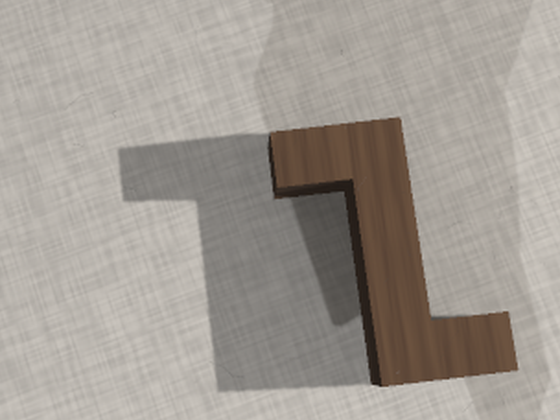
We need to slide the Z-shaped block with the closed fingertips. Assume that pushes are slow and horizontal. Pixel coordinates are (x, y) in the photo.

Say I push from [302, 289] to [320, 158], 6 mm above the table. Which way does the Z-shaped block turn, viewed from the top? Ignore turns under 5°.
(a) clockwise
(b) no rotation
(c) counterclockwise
a
